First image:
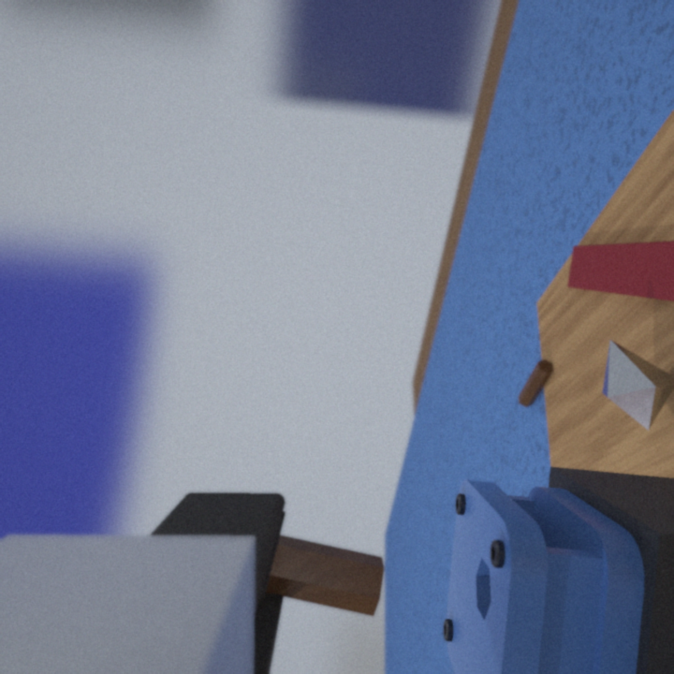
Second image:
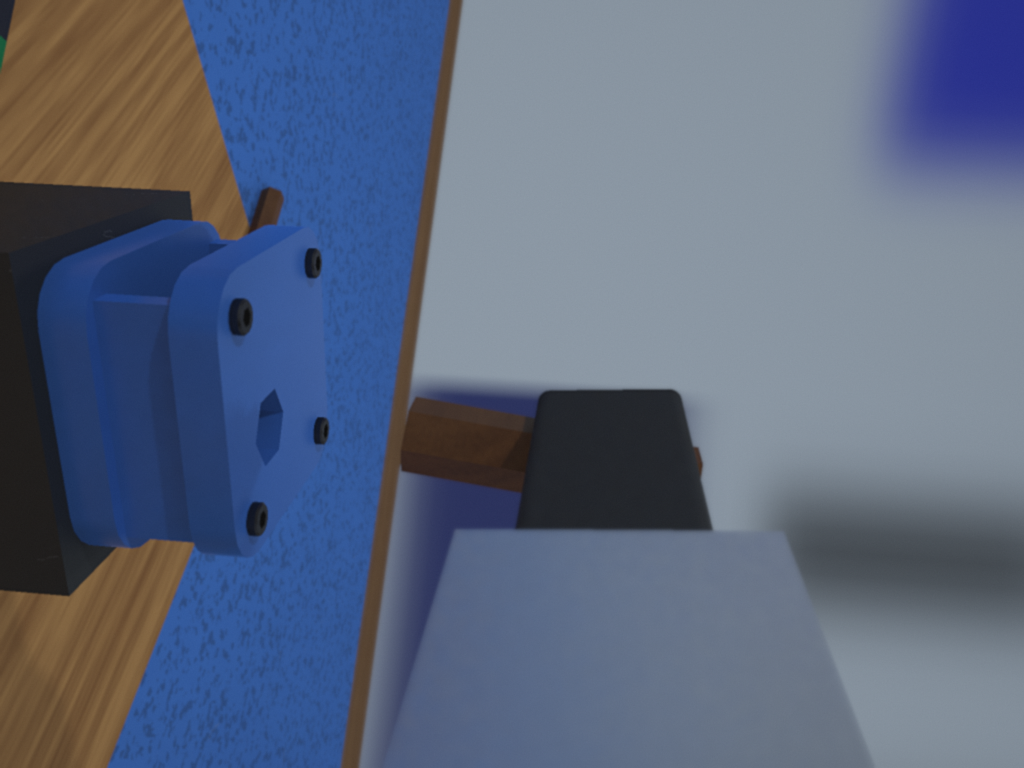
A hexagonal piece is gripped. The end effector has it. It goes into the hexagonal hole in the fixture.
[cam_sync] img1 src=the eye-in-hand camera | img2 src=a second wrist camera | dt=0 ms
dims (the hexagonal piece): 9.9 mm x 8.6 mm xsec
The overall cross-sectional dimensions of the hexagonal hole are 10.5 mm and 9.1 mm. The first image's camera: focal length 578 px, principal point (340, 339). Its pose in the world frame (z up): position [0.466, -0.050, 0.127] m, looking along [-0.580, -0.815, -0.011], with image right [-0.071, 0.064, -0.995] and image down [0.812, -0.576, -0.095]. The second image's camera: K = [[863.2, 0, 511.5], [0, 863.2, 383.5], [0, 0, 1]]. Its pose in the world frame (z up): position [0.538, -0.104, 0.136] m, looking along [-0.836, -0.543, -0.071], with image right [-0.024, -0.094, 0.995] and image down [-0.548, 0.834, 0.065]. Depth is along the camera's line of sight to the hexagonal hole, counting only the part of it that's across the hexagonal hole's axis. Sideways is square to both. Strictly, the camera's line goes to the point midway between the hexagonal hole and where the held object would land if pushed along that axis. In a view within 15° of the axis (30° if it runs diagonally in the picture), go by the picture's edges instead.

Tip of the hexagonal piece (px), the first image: (378, 586)
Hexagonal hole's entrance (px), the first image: (483, 588)
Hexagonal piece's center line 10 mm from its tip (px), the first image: (322, 573)
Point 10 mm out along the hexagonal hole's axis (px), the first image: (427, 583)
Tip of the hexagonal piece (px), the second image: (408, 433)
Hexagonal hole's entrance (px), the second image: (270, 427)
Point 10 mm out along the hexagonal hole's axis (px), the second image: (344, 432)
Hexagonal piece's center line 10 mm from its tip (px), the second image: (484, 447)
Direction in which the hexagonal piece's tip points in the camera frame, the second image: [-0.98, -0.18, 0.02]
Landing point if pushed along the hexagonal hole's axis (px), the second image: (267, 423)
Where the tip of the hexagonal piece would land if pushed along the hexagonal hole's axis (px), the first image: (483, 595)

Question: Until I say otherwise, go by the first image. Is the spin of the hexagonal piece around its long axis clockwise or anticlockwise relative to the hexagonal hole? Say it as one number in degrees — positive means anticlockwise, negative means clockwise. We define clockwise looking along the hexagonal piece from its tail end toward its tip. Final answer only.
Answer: 0.0

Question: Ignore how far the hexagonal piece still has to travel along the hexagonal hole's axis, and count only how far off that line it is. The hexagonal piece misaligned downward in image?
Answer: Yes

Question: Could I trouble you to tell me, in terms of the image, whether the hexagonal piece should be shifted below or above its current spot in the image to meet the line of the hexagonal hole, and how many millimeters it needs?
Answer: Above, 1.2 mm

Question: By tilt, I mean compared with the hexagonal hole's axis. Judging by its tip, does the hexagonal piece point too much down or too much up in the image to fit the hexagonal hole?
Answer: down
